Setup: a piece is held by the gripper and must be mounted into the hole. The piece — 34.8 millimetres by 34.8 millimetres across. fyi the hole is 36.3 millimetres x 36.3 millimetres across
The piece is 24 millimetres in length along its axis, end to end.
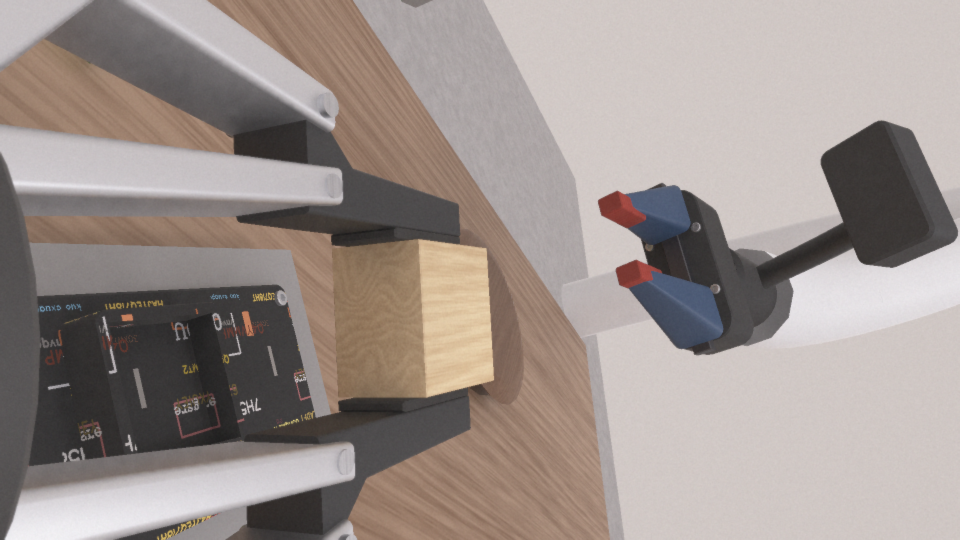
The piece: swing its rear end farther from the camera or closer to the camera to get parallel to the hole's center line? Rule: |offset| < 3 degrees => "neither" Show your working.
If it were straight, the piece would be seen about 62° from end-on
It's seen about 56° from end-on
Its rear end leans 62 - 56 = 6° closer to the camera, so its leading end points farther from the camera
Answer: Farther

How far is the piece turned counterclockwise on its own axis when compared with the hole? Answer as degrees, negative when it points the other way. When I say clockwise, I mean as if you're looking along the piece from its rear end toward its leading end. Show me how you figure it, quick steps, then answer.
Across its leading end, its midline runs from [373, 252] to [379, 388]
Matched to the hole, that would run from [370, 252] to [381, 388]
So it's rolled about 3° clockwise
Answer: -3

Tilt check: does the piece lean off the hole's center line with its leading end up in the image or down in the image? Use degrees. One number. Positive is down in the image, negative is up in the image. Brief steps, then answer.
Leading end at [376, 320]
20 mm back along its center line: [444, 316]
If it were straight, that would be at [445, 300]
The difference has a component of 15.3 px down in the image
At about 4.07 px/mm, that's 15.3 / 4.07 = 3.8 mm
Its rear end leans asin(3.8 / 20) = 11° that way, so its leading end points up in the image
Answer: -11

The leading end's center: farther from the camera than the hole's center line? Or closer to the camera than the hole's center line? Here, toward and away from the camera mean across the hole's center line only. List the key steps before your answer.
Leading end at [376, 320], hole at [180, 384]
Gap along the axis ≈ 52.7 mm
Pushed straight in, it lands at [214, 367]
Its miss has a component of 37.3 px farther from the camera
Scale that way ≈ 2.65 px/mm
Offset = 37.3 / 2.65 = 14.1 mm
Answer: Farther

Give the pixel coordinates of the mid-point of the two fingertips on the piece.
[434, 317]

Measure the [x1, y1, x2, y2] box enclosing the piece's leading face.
[331, 248, 414, 397]

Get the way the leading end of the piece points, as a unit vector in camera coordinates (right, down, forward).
[-0.90, 0.08, 0.43]

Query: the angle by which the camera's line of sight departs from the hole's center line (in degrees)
47

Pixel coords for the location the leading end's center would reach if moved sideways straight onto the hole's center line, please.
[351, 335]
